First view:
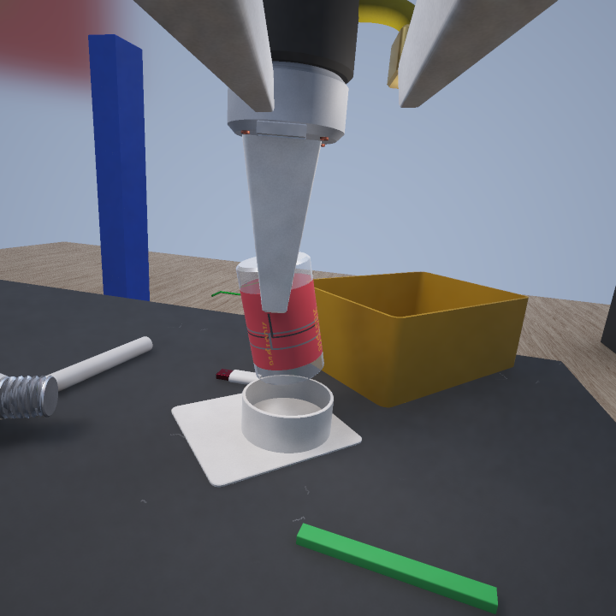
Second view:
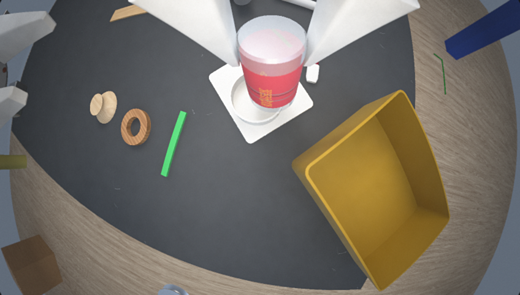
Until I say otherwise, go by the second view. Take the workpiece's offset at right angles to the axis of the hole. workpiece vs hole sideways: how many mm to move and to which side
16.0 mm, left
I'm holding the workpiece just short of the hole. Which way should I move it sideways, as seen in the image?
Left.
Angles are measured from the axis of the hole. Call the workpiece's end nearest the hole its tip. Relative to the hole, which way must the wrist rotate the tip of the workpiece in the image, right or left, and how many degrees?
Left, 3 degrees
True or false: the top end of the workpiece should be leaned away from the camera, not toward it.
False
